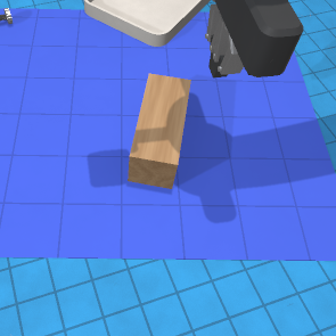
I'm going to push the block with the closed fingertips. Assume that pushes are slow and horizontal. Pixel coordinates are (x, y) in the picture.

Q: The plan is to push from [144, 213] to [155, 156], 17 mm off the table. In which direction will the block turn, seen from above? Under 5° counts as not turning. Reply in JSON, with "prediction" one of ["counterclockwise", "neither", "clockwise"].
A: {"prediction": "neither"}
